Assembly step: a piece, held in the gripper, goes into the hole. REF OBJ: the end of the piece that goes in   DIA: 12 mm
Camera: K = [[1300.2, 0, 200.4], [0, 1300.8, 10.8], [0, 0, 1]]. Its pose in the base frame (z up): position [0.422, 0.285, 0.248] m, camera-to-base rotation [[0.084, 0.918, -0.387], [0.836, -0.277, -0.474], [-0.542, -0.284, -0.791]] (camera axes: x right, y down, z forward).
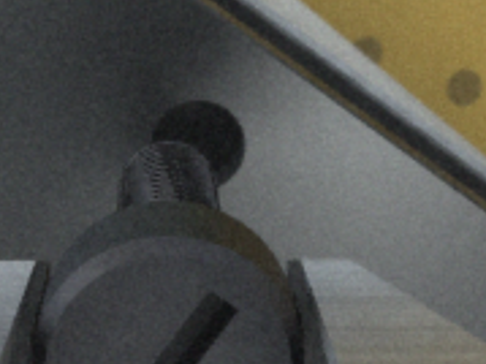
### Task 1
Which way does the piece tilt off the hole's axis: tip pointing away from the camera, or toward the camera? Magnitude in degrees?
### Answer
0°
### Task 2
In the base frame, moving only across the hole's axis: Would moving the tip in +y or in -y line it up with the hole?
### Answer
+y
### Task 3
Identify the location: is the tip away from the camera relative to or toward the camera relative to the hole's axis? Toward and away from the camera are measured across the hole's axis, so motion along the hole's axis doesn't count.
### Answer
Away
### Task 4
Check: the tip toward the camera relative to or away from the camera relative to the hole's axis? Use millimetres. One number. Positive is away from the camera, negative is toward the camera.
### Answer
1
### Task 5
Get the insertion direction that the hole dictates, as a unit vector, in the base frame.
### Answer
[-0.54, -0.44, -0.72]
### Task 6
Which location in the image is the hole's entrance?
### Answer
(198, 146)
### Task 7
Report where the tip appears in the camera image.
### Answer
(168, 186)
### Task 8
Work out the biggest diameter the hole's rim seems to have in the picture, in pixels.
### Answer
95 px
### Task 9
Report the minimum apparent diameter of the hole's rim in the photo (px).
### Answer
91 px
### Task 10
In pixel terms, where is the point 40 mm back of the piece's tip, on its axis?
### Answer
(168, 321)
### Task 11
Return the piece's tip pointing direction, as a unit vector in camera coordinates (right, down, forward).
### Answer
[-0.02, -0.17, 0.98]
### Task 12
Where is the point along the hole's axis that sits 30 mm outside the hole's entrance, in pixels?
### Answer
(204, 222)
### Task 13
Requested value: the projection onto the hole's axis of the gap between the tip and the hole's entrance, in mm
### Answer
12 mm
